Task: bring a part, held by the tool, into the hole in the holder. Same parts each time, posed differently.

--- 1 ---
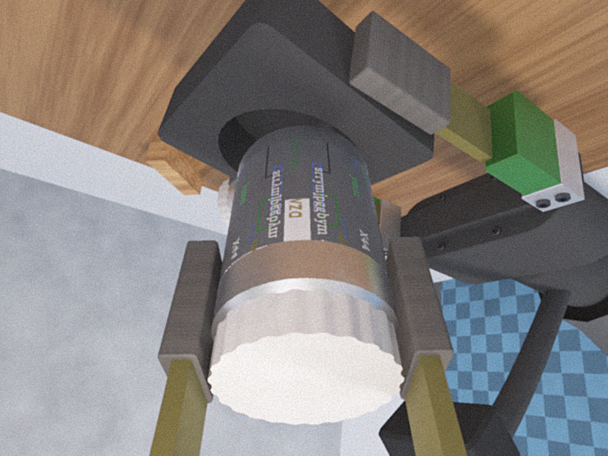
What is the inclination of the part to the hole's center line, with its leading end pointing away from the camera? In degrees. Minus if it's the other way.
22.5

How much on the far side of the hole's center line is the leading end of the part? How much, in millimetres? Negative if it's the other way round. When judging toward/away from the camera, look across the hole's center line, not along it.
-1.8

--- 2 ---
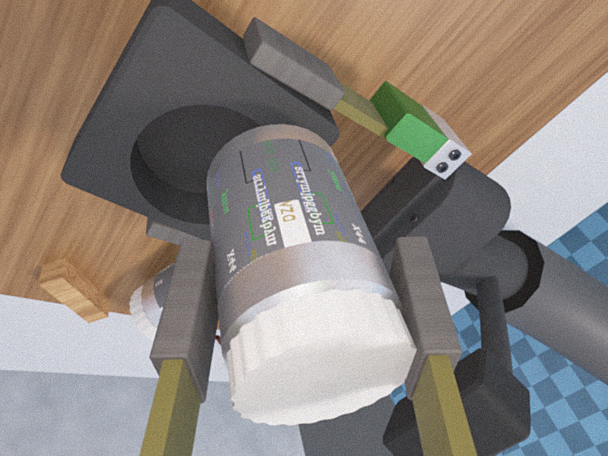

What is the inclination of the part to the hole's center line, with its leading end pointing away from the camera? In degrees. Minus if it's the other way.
-1.7

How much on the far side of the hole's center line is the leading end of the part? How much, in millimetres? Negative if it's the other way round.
-2.6

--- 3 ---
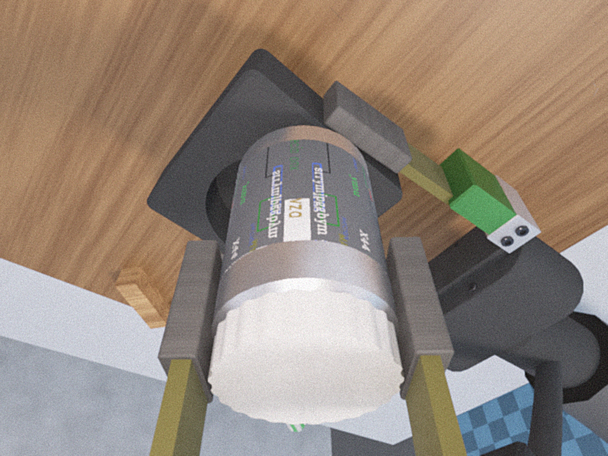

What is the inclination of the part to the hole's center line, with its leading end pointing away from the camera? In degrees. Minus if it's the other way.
-3.5

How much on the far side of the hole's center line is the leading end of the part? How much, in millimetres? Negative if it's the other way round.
-23.5

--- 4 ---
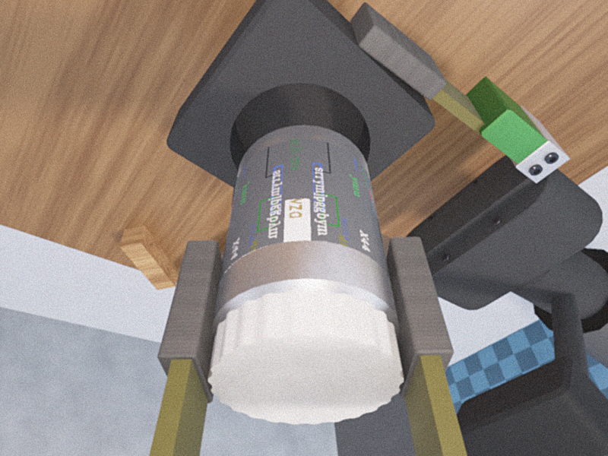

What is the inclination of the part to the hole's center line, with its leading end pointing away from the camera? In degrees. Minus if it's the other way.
-0.3

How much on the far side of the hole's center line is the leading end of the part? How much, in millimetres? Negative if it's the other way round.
2.3

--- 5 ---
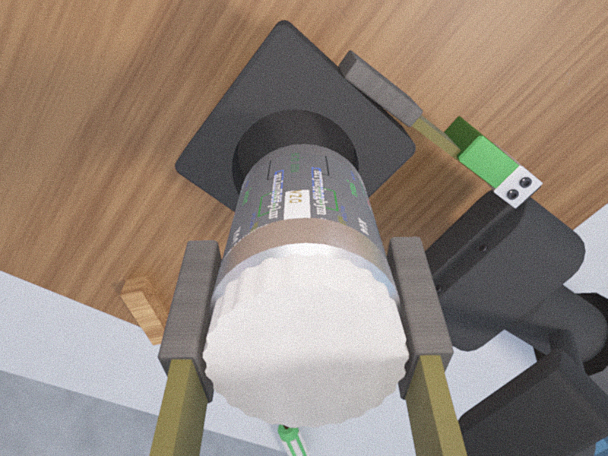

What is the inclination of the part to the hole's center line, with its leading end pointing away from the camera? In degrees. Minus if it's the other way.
0.0

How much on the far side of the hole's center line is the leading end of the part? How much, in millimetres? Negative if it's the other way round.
1.0

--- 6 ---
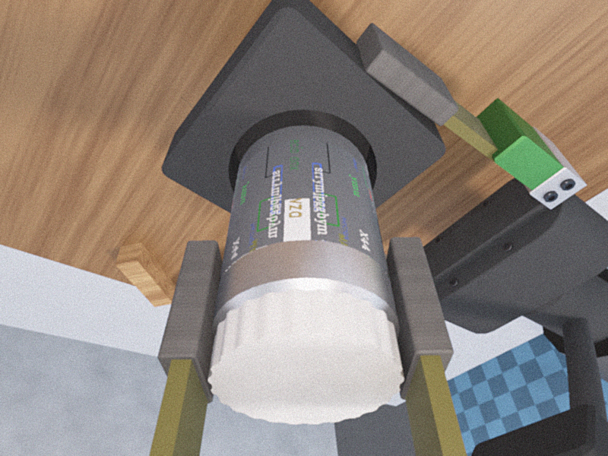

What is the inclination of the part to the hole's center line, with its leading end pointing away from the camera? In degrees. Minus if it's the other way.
0.0

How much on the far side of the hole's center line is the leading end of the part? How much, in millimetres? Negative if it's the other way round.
0.0

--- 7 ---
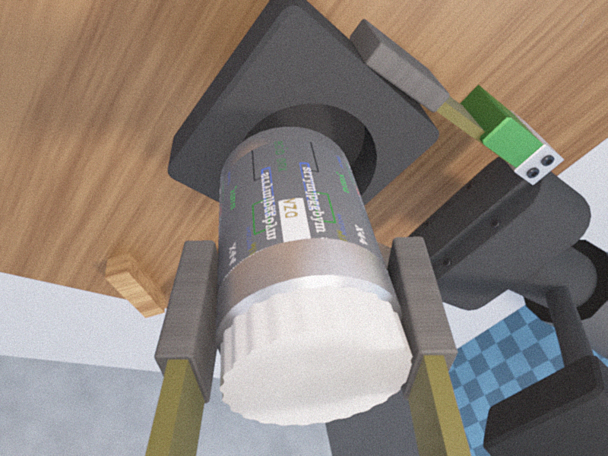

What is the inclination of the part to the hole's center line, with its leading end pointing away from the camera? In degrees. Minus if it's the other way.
0.0

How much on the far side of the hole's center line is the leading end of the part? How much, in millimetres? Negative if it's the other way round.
-2.4

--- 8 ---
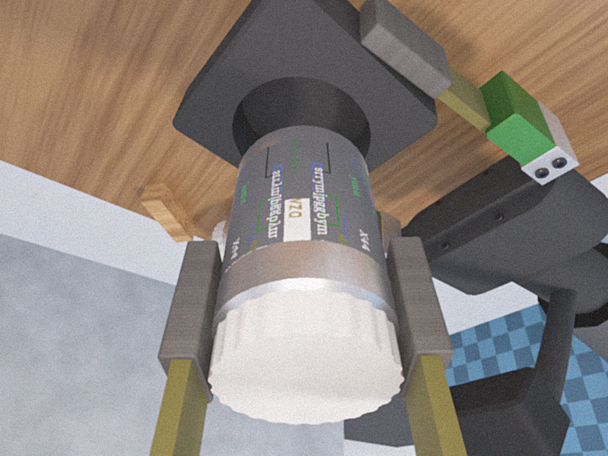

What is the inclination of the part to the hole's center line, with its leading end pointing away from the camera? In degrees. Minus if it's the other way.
8.4

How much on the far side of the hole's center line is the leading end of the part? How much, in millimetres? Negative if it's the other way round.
1.3
